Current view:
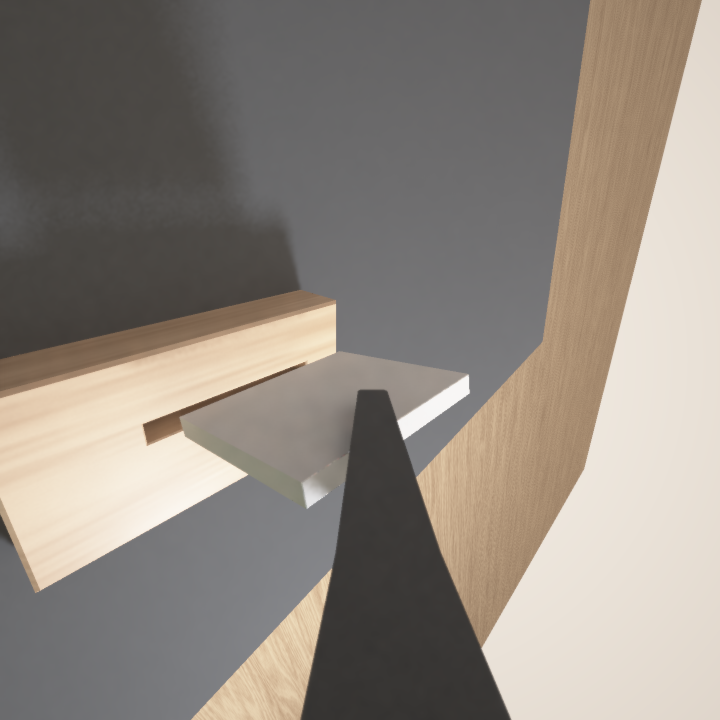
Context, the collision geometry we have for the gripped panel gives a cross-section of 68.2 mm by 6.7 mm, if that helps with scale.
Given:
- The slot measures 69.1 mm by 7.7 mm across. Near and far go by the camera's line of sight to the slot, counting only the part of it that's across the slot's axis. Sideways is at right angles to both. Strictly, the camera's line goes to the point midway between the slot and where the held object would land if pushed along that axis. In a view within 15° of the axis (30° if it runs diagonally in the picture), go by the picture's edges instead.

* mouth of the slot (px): [237, 397]
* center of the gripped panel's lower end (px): [272, 387]
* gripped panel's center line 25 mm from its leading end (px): [318, 401]
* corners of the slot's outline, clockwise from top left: [143, 424], [306, 361], [307, 377], [147, 444]
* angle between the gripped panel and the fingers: 47°
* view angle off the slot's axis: 40°
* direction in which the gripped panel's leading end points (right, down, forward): [-0.72, -0.14, 0.68]
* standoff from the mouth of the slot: 15.5 mm
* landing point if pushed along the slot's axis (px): [248, 374]
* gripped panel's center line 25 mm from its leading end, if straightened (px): [319, 413]

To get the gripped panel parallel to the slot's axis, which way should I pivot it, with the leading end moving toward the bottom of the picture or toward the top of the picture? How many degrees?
6° up

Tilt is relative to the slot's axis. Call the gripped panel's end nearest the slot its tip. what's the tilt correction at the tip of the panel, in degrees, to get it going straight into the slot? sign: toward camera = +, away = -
+8°

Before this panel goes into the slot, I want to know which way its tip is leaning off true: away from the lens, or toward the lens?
Away from the lens

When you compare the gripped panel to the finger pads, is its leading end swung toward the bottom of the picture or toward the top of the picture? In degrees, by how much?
10° down

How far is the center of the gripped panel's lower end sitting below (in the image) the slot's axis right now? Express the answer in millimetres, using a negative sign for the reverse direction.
-9.5

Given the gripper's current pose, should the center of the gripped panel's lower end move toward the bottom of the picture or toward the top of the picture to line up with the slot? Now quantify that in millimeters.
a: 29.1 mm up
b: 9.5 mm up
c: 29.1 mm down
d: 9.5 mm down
d
